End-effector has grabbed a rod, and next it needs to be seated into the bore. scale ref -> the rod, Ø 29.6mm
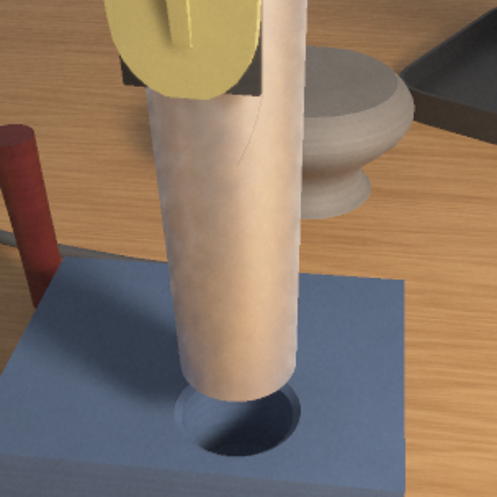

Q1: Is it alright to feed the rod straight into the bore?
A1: No. Tilt the rod's back end 2° away from the viewer, pivoting on its tip. Move the rod 0.7 mm to the left and 2.2 mm away from the viewer. Then guide it straight in.
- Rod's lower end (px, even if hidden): (238, 365)
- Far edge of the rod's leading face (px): (237, 332)
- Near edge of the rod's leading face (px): (240, 401)
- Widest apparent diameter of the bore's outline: 112 px
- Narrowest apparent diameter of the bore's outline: 79 px
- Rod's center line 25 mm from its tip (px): (234, 287)
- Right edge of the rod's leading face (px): (287, 363)
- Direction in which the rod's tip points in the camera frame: [0.02, 0.65, 0.76]
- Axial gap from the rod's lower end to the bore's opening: 18.3 mm
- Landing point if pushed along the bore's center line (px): (240, 415)
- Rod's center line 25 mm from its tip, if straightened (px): (235, 285)
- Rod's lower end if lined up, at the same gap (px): (235, 359)
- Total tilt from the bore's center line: 2°
